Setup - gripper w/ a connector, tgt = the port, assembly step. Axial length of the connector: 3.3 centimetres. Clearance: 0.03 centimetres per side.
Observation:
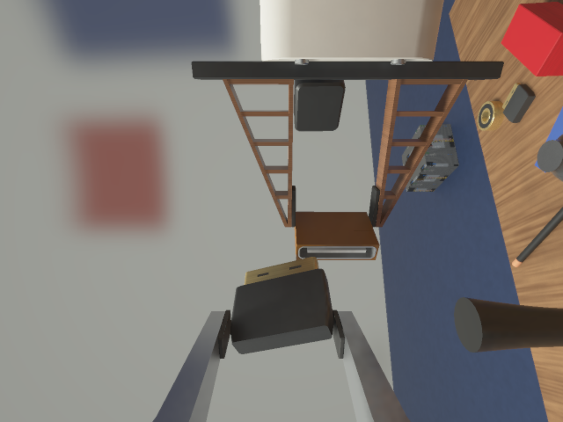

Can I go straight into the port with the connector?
Not yet. Roll the connector 18.3 degrees clockwise, as seen from its tail end. Shift the connector 24.5 mm right and 1.3 mm closer to the camera. Then guide it straight in.

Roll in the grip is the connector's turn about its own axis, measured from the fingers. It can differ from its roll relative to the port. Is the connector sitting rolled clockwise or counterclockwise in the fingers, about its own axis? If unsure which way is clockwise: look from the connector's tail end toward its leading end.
counterclockwise

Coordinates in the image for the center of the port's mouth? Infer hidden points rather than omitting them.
[336, 252]

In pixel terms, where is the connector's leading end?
[281, 268]

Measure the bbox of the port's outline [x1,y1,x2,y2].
[299, 247, 374, 258]

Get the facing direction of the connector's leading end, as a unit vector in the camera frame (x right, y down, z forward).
[0.00, -0.59, 0.81]

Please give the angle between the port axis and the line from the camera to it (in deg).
45.5

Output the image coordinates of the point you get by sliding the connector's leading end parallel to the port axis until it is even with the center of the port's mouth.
[281, 259]

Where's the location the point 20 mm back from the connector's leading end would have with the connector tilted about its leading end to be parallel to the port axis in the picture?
[281, 308]

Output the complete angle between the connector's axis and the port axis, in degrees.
0.1
